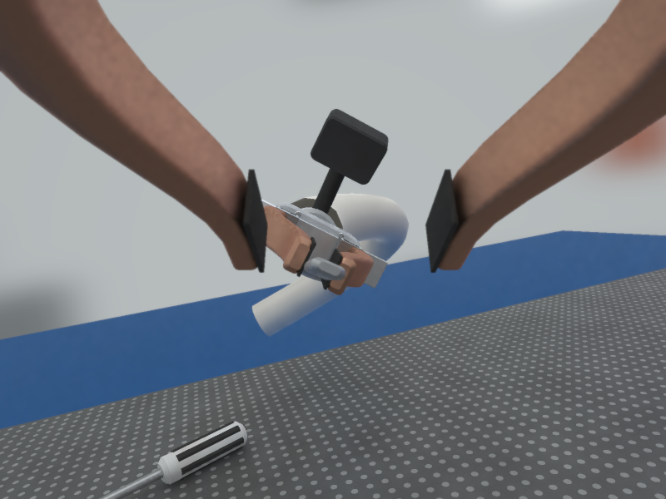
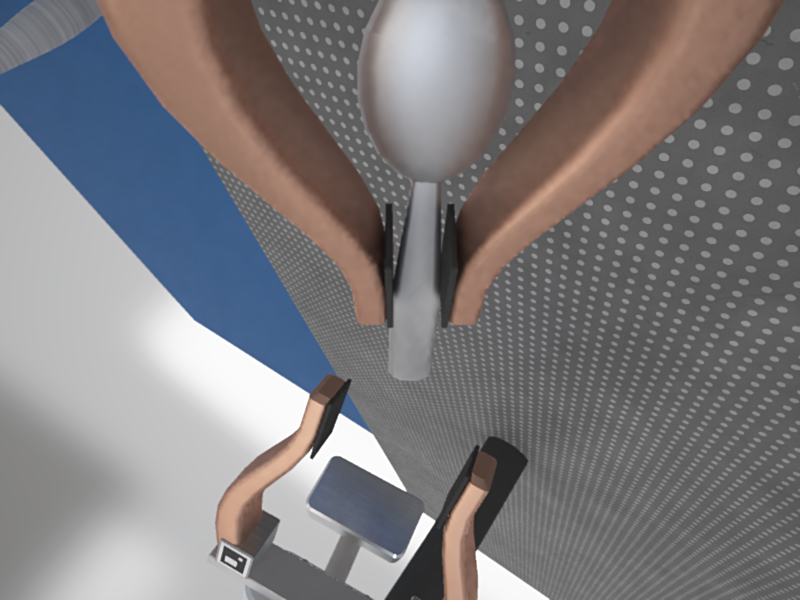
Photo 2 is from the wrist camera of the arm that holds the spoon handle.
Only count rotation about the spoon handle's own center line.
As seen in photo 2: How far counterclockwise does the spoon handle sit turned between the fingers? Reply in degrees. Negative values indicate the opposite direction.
-3
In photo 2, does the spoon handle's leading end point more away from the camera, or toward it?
away
